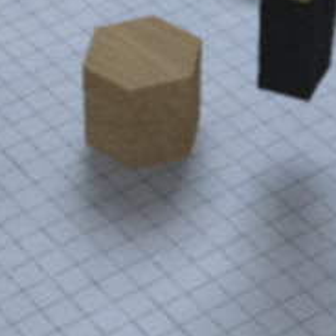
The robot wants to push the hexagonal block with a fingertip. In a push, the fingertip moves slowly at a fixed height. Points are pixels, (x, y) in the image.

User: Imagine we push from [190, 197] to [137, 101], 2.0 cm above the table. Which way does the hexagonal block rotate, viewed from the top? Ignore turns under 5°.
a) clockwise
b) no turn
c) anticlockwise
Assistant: a
